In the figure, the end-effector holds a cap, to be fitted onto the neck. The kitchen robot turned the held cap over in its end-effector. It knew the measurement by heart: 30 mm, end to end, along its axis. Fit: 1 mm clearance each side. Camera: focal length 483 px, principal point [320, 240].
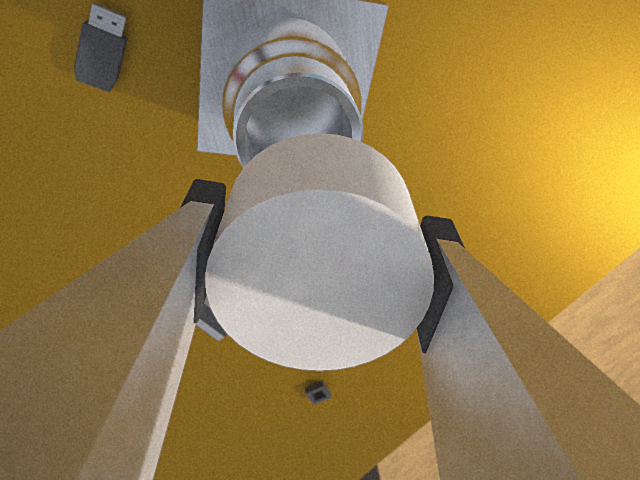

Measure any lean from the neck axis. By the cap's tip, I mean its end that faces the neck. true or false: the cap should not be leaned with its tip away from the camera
true
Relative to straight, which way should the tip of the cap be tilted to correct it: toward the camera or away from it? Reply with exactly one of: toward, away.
toward
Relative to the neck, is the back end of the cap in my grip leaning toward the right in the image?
No
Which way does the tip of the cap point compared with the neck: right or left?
Right
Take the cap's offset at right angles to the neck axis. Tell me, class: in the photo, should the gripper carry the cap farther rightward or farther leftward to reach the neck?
It should carry it farther leftward.
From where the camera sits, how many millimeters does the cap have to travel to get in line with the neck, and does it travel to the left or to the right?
0.8 mm, to the left
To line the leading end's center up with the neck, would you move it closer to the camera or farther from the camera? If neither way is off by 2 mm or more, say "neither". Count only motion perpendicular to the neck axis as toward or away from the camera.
Closer
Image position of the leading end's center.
[319, 220]
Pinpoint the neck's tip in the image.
[299, 139]
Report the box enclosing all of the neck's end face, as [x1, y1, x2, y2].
[235, 76, 360, 194]
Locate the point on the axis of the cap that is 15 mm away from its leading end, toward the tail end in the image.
[319, 252]
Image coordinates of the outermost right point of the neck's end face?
[360, 126]
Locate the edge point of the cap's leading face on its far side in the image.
[334, 291]
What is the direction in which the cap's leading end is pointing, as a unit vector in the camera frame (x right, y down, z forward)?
[0.00, -0.54, 0.84]
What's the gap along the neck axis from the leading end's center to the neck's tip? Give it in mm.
41.5 mm
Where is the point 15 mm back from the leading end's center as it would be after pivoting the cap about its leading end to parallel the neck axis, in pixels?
[327, 253]
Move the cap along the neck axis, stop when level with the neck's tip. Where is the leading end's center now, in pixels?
[304, 154]
